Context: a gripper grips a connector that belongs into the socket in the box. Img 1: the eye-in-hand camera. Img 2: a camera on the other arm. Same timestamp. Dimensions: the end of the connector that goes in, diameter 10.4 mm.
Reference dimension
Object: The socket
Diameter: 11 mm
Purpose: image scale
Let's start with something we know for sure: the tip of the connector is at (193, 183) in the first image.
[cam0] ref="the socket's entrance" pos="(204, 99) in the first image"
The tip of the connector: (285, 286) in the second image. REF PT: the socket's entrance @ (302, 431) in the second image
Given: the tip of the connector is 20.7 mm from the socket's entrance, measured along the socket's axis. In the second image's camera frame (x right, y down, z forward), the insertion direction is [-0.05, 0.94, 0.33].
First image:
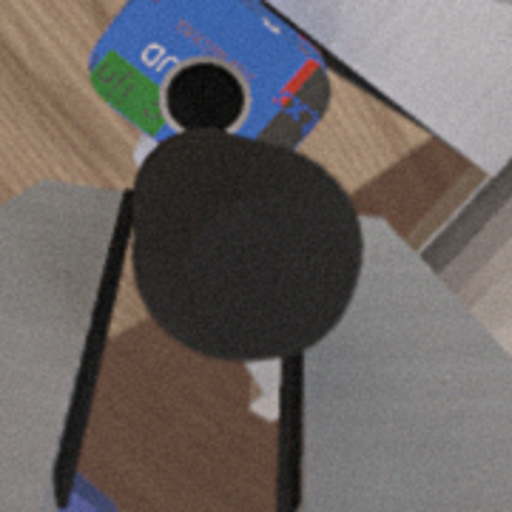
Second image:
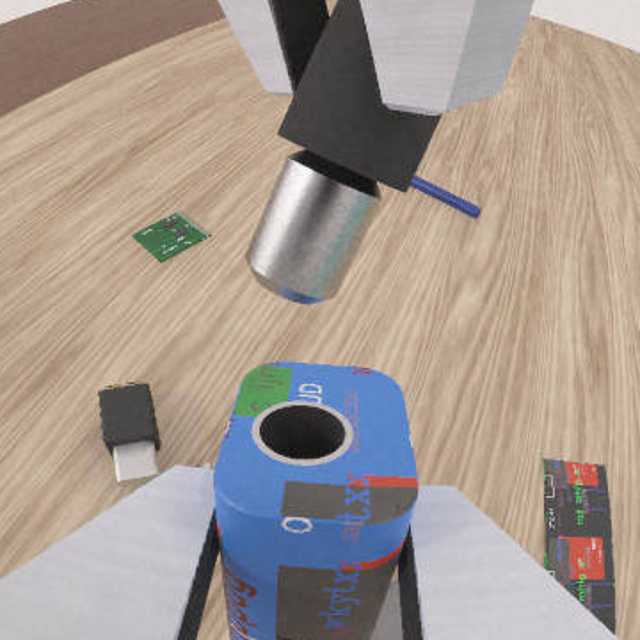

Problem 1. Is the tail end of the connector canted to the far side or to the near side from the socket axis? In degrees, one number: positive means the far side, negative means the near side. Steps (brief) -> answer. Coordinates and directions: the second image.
If it were straight, the connector would be seen about 66° from end-on
It's seen about 72° from end-on
Its tail end leans 72 - 66 = 6° to the far side, so its tip points to the near side
Answer: 6
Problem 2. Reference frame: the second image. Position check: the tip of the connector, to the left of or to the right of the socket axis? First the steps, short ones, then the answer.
Tip at (285, 286), socket at (302, 431)
Gap along the axis ≈ 20.7 mm
Pushed straight in, it lands at (279, 438)
Its miss has a component of 22.6 px left
Scale that way ≈ 8.01 px/mm
Offset = 22.6 / 8.01 = 2.8 mm
Answer: Left
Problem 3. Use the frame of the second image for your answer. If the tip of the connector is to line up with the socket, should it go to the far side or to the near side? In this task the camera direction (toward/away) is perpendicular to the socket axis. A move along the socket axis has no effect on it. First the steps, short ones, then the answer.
The second image: tip at (285, 286), socket at (302, 431)
The first image: tip at (193, 183), socket at (204, 99)
Let g be the gap along the axis, d the offset away from the second image's camera, and s the offset to the right in the second image
s ≈ -2.8 mm
In the second image it looks 14.6 mm out along the axis: 0.76 g + 0.64 d + 0.02 s = 14.6
In the first image it looks 0.3 mm across the axis (right is positive): -0.89 d + 0.45 s = 0.3
Solving: g = 20.8 mm, d = -1.8 mm
Answer: Far side
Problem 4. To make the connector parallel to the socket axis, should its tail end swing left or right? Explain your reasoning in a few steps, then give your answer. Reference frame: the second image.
Tip at (285, 286)
10 mm back along its center line: (325, 199)
If it were straight, that would be at (289, 192)
The difference has a component of 35.9 px right
At about 10.16 px/mm, that's 35.9 / 10.16 = 3.5 mm
Its tail end leans asin(3.5 / 10) = 20° that way, so its tip points left
Answer: Left
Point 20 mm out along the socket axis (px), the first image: (195, 155)
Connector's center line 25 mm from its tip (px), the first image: (215, 211)
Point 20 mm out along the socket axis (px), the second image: (312, 287)
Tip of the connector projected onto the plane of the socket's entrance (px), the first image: (203, 121)
